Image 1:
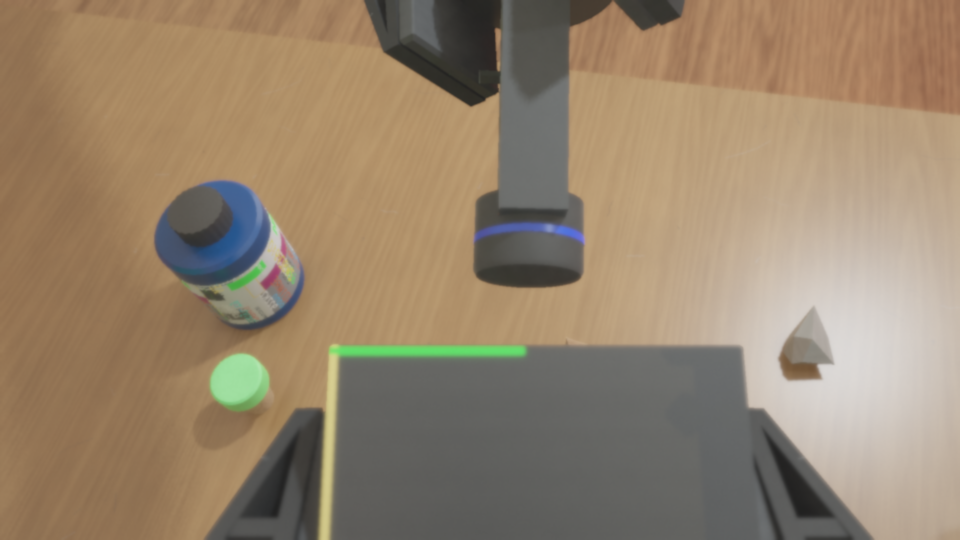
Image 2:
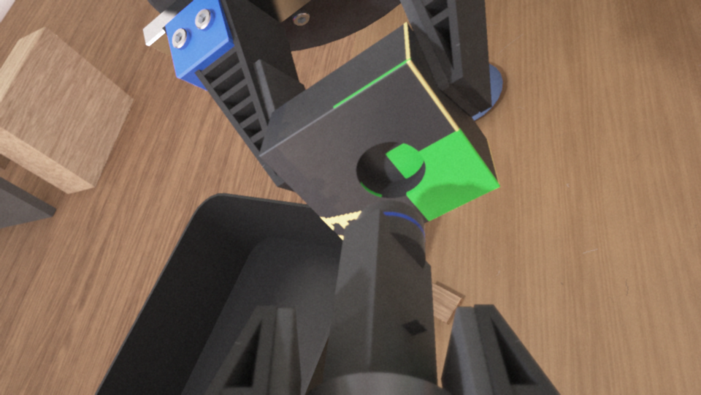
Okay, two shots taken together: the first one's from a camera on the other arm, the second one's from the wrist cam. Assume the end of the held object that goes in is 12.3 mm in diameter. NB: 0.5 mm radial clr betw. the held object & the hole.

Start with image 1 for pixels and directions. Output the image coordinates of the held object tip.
(528, 276)
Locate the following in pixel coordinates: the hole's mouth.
(507, 370)
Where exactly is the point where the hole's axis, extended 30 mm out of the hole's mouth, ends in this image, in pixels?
(505, 106)
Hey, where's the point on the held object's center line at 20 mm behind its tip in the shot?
(530, 111)
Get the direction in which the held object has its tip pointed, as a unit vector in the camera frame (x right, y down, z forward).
[-0.03, 0.97, -0.24]
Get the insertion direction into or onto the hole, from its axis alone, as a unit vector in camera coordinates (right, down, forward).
[0.00, 0.97, -0.25]
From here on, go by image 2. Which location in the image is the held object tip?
(389, 225)
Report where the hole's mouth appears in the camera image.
(391, 171)
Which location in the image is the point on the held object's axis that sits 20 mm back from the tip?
(386, 314)
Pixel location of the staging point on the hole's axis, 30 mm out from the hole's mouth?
(393, 293)
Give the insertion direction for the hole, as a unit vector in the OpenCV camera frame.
[0.05, -0.64, 0.77]
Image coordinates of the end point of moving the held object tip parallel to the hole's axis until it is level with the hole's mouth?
(389, 187)
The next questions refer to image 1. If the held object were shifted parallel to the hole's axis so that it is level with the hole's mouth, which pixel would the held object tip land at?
(529, 374)
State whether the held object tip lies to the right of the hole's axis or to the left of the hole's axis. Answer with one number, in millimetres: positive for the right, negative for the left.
2.3
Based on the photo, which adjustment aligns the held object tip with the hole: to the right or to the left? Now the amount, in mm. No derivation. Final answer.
2.3 mm left
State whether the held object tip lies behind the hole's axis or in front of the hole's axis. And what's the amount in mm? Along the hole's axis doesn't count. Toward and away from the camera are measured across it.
3.2 mm behind
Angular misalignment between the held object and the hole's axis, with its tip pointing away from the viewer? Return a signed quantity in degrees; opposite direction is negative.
1
